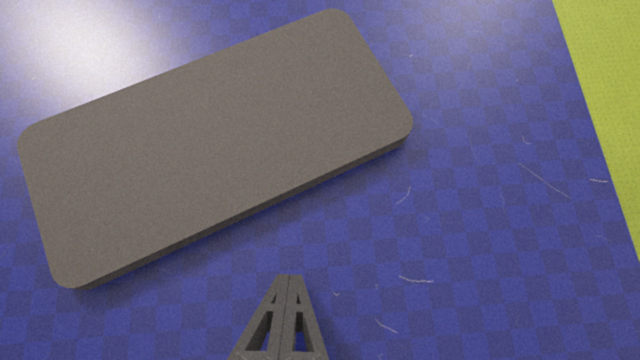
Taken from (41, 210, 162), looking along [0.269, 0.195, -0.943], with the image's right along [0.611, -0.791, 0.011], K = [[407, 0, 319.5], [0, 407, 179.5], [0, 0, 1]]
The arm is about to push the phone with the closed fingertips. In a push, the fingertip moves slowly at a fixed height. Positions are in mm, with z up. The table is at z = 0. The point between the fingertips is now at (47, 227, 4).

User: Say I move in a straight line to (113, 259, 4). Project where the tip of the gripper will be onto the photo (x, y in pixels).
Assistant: (329, 111)

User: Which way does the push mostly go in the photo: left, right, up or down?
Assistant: up

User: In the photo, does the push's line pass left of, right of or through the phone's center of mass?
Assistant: Right of it

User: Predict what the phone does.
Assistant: It slides, and turns counterclockwise by about 20° (seen from above).

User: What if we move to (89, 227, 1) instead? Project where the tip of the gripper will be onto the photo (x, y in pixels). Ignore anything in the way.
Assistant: (354, 197)

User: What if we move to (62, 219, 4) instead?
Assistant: (329, 261)

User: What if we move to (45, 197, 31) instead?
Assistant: (359, 338)
